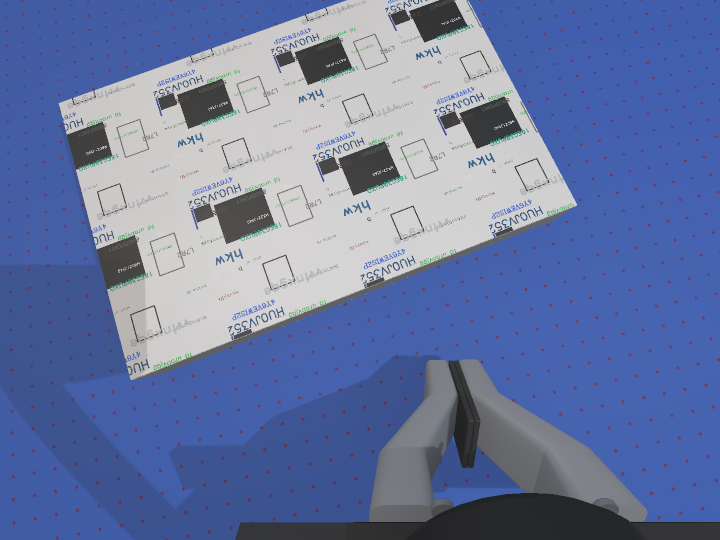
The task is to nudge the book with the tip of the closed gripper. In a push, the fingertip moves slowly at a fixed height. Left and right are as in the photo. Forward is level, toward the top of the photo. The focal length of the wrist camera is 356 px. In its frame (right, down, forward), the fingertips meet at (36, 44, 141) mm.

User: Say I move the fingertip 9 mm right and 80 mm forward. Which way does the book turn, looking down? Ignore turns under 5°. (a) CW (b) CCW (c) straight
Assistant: b
